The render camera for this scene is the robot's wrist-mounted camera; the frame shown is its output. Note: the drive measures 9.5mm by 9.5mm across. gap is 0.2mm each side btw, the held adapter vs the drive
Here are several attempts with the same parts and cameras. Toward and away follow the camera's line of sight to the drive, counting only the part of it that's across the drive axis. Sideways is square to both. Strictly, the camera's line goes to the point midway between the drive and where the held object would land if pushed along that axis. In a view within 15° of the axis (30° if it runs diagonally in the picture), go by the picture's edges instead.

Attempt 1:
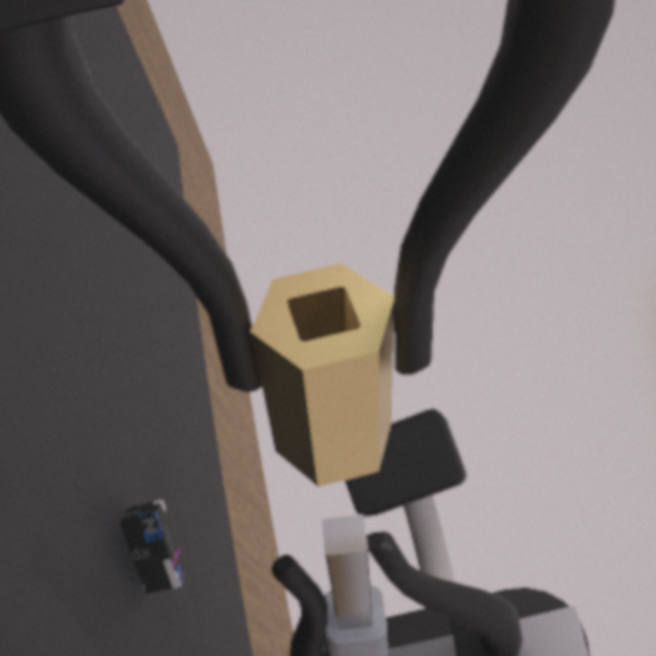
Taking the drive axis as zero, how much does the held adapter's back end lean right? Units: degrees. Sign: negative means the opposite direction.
1
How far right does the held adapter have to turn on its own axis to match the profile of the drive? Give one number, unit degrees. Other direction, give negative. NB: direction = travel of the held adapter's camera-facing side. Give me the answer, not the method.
-11
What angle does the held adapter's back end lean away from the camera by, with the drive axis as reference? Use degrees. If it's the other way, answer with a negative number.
-4
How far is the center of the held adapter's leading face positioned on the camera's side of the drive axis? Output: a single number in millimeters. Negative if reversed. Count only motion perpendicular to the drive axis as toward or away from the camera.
-5
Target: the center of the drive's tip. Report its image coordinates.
(344, 534)
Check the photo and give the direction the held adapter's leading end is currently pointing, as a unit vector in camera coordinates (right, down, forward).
[0.03, 0.48, 0.88]

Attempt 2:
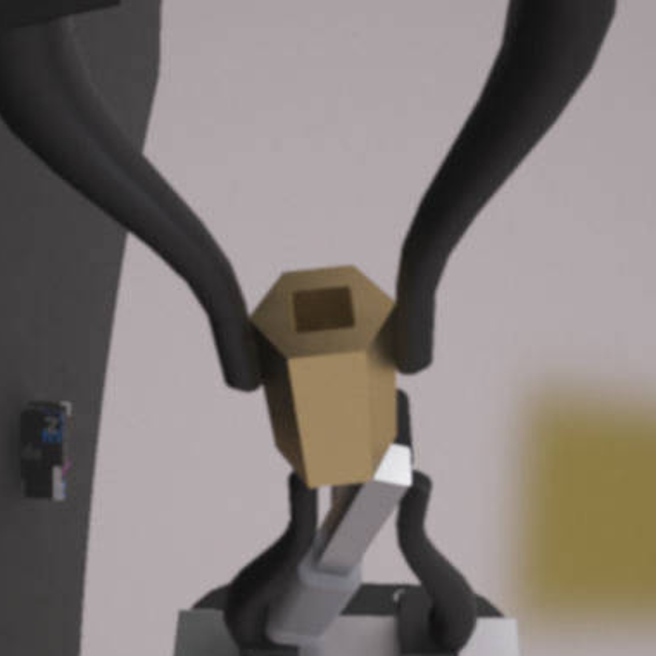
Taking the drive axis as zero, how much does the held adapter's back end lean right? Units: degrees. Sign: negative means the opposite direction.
-18
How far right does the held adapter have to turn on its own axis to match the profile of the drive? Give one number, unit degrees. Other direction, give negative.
-6
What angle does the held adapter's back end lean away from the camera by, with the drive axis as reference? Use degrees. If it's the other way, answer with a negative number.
-8
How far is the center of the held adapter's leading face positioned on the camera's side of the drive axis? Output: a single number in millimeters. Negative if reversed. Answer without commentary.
5
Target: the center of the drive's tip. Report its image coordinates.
(388, 462)
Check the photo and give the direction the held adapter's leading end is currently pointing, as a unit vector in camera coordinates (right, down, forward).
[0.05, 0.53, 0.84]

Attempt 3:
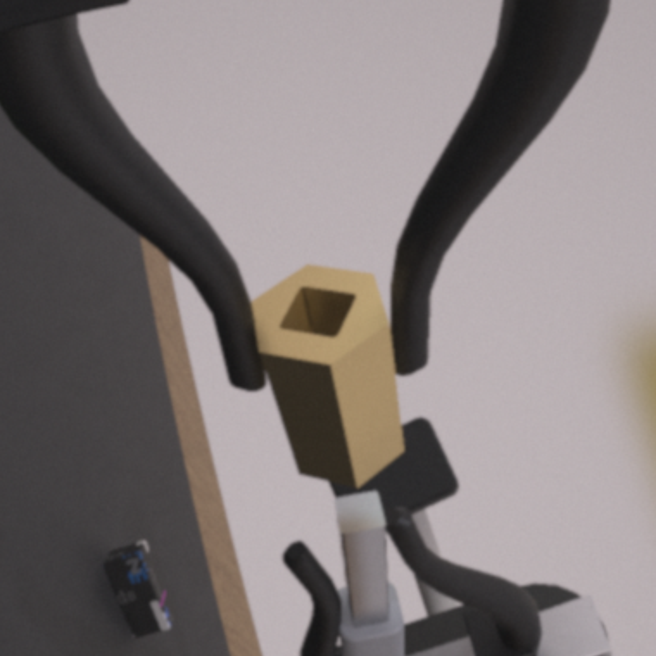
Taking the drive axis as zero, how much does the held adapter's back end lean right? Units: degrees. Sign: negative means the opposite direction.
-4
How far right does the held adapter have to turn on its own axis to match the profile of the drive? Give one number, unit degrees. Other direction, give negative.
30
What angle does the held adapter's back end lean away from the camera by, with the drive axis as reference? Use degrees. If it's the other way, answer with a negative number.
-6
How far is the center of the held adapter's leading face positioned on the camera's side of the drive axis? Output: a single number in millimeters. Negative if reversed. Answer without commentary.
-3
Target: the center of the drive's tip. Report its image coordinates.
(359, 512)
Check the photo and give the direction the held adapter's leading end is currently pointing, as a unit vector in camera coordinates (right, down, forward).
[0.12, 0.51, 0.85]

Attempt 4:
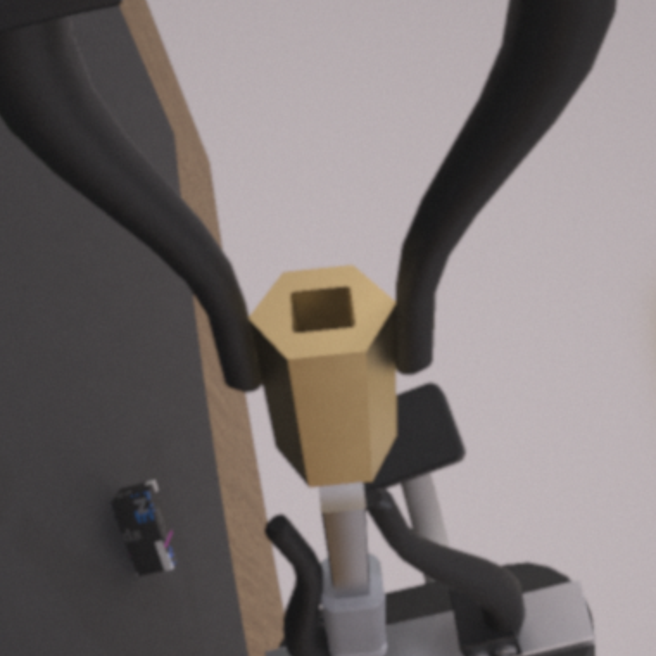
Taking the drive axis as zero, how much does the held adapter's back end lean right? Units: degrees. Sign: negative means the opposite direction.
0
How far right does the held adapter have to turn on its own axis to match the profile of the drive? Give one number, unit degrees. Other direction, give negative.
0
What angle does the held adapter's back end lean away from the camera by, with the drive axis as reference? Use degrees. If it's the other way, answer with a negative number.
0
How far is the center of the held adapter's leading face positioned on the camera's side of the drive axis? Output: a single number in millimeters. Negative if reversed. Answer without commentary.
0
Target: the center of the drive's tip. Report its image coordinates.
(341, 492)
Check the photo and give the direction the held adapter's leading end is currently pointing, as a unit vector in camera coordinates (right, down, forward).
[0.05, 0.53, 0.84]

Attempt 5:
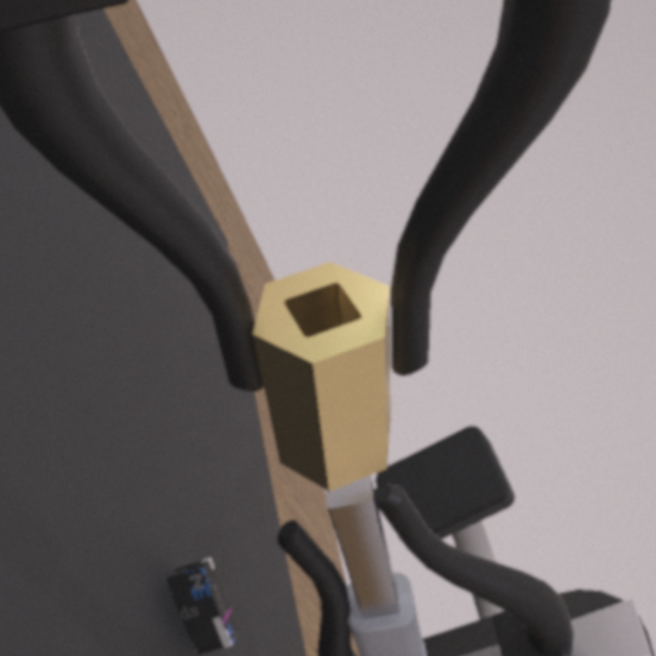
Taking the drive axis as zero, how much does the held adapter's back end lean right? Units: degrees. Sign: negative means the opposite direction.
6
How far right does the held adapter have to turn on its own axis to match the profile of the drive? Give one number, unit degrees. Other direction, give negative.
-19
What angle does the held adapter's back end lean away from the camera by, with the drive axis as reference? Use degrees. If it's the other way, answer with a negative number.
-10
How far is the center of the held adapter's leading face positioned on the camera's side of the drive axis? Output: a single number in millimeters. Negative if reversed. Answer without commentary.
0
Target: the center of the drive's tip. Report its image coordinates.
(348, 487)
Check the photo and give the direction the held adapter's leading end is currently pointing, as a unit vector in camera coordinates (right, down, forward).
[0.05, 0.53, 0.84]

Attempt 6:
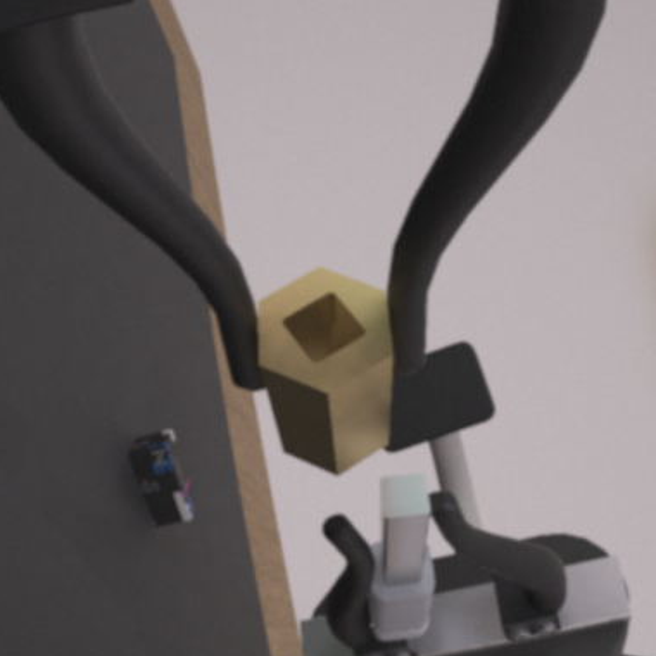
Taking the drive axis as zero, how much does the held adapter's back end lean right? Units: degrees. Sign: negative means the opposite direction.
1
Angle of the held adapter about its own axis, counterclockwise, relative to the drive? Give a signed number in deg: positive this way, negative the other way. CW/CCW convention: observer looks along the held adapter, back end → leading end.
28
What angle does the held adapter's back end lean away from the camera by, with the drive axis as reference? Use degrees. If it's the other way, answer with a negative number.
-7
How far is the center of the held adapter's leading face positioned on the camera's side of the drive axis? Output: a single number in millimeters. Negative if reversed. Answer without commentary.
-9
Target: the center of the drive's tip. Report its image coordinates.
(405, 495)
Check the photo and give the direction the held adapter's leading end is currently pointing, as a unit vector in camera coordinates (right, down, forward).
[0.02, 0.32, 0.95]

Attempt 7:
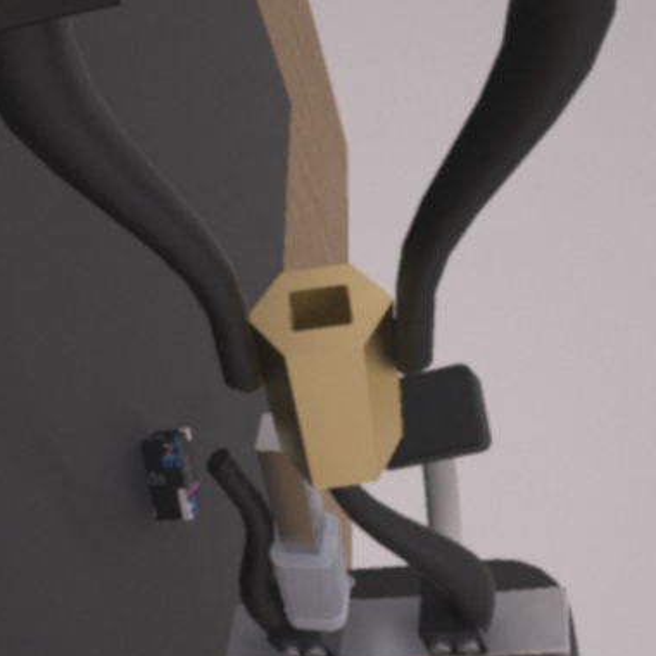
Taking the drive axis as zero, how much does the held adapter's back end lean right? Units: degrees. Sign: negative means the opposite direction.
-1
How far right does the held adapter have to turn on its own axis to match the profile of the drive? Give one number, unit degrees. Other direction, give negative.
-11
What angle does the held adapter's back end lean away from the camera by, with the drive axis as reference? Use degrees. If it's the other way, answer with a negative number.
1
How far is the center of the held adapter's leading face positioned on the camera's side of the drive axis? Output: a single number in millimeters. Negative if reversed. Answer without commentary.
8
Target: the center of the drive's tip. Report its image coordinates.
(282, 432)
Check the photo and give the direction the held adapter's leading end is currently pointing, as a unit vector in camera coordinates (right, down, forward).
[0.09, 0.55, 0.83]

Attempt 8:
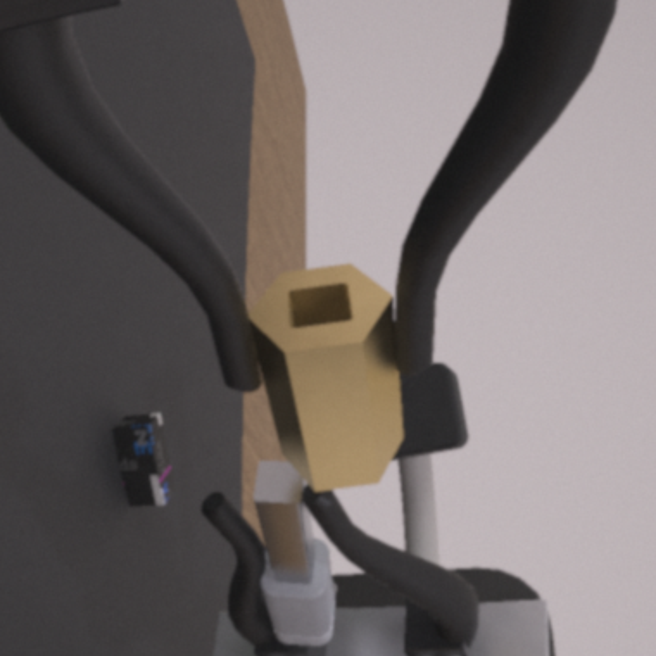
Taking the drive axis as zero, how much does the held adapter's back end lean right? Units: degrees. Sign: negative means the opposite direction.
-4
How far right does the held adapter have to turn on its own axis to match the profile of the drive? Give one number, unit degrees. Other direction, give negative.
-10
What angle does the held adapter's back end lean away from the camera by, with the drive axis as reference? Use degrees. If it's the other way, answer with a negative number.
8
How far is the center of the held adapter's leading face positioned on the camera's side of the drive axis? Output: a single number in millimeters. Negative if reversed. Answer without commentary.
-1
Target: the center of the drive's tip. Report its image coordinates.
(279, 481)
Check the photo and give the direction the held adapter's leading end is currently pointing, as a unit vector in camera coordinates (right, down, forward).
[0.09, 0.59, 0.80]
